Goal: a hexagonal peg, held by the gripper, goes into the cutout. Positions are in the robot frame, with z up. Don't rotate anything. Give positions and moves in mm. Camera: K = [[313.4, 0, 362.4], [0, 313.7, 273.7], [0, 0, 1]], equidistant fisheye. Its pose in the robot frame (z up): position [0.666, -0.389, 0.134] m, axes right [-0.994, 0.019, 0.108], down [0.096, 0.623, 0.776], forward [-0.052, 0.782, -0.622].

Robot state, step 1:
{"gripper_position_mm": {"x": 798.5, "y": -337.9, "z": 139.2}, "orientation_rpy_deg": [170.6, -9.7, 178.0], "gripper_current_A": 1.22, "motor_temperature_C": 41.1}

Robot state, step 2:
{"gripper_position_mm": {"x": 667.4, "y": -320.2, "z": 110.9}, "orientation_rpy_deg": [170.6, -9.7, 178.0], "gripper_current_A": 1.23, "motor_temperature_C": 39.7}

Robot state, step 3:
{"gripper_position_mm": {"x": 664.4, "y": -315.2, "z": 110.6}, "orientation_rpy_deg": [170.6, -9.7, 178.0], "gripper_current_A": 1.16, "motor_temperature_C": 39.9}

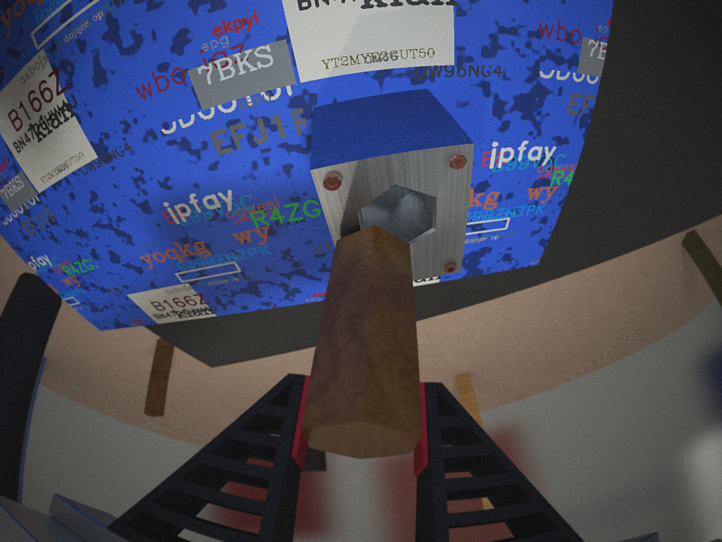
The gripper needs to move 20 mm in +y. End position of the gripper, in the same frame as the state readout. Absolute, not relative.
{"x": 664.4, "y": -295.2, "z": 110.6}

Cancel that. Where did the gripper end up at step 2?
{"x": 667.4, "y": -320.2, "z": 110.9}
